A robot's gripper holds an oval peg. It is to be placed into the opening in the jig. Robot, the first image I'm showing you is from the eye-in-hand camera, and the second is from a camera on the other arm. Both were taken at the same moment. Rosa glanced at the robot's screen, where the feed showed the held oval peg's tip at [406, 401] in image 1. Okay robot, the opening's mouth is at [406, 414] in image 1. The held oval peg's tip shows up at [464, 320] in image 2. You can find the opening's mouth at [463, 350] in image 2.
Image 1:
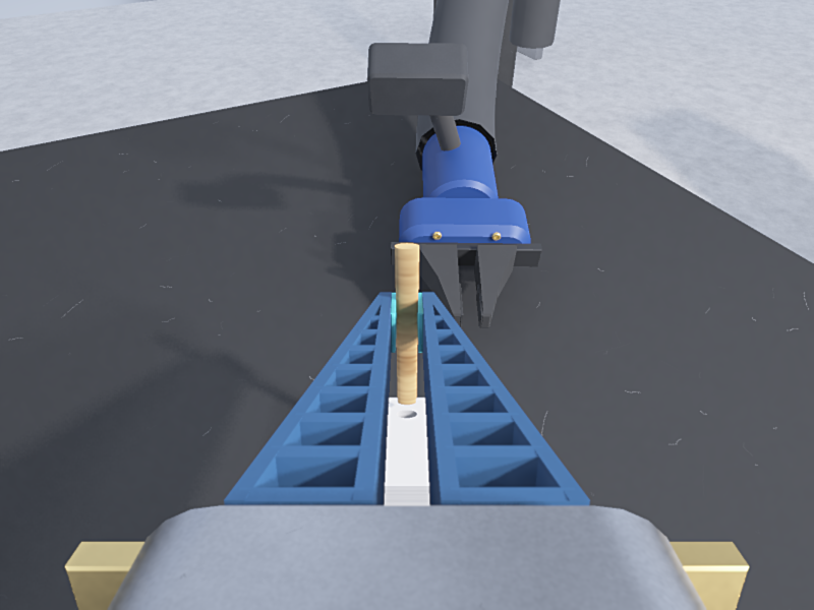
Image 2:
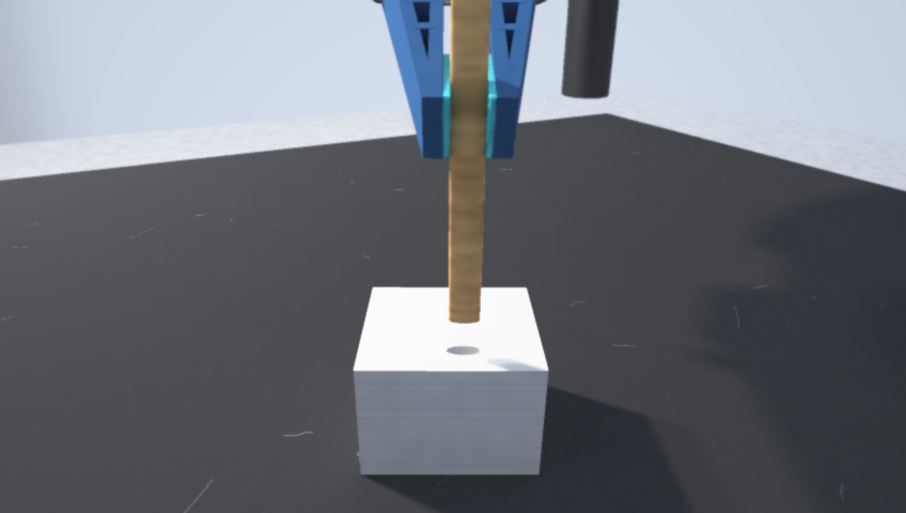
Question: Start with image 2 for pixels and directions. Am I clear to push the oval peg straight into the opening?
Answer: Yes. It's lined up and straight, so slide it straight in.
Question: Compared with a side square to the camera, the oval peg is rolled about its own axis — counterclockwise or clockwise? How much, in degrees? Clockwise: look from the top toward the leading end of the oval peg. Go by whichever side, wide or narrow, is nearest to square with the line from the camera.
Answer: Counterclockwise, 2.3 degrees
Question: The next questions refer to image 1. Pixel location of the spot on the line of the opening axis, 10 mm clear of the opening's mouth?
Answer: [406, 399]
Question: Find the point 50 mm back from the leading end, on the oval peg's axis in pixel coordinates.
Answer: [406, 316]
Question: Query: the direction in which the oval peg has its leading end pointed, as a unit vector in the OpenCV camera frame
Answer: [0.00, 0.74, 0.67]
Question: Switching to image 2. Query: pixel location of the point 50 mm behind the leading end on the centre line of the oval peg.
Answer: [468, 119]
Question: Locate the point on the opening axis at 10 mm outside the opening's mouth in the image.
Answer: [464, 316]
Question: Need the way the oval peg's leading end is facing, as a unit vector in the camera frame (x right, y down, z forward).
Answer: [-0.01, 0.91, 0.42]
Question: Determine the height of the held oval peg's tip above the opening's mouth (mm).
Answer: 8.7 mm
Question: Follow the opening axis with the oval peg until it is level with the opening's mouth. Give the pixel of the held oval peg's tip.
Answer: [463, 349]
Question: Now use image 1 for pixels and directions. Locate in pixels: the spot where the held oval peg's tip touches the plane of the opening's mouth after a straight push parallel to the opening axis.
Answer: [406, 414]
